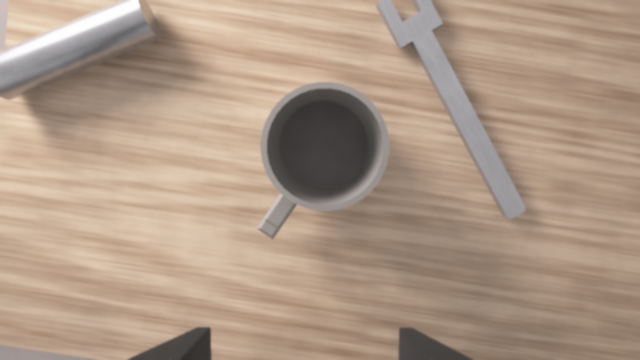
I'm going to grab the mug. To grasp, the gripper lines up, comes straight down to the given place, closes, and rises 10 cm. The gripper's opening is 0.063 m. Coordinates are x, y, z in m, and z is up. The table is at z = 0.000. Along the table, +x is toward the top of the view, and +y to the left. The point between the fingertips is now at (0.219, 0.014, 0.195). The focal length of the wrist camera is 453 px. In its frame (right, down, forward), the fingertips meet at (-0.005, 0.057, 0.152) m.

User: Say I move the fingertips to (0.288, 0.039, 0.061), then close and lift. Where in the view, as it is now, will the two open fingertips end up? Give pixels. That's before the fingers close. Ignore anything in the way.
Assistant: (219, 141) and (321, 142)

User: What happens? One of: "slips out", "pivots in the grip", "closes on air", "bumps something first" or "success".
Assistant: success
